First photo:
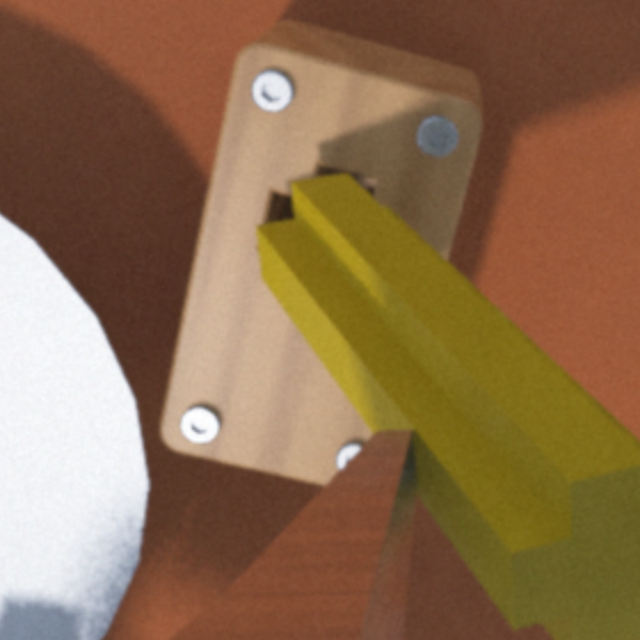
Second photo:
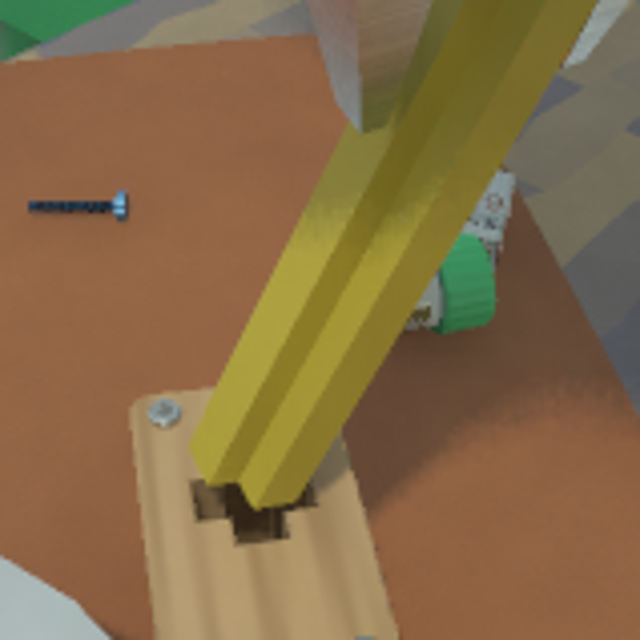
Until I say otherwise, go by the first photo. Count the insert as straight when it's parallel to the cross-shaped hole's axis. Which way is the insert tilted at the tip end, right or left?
Left

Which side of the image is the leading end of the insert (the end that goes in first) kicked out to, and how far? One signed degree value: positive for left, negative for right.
21°

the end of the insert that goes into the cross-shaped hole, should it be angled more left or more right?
right

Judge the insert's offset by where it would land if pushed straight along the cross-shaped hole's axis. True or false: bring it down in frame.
True

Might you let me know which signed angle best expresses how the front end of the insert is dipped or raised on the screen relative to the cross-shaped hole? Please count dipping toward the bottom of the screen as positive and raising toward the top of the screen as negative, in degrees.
-6°

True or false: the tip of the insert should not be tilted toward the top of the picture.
True

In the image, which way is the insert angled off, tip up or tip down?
Tip up

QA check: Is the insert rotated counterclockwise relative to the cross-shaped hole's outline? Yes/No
Yes
